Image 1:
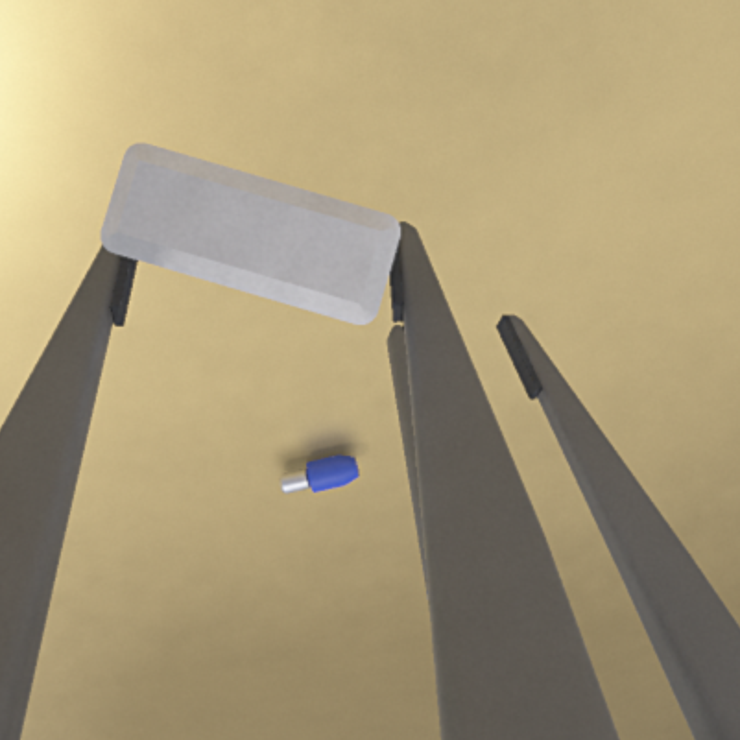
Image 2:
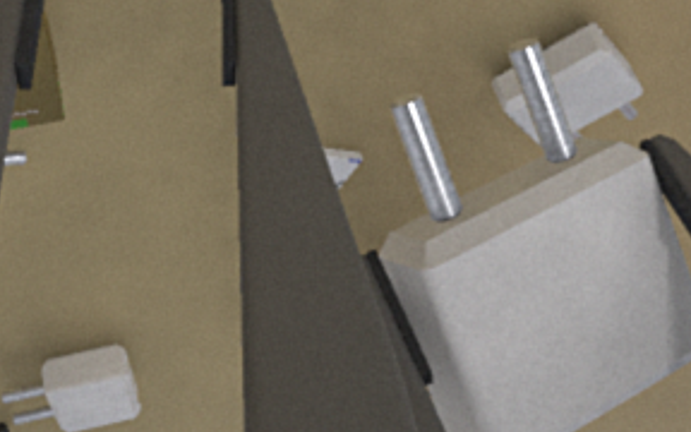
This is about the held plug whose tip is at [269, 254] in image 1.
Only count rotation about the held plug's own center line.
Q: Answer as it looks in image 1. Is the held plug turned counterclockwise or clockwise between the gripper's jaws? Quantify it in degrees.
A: 17 degrees clockwise
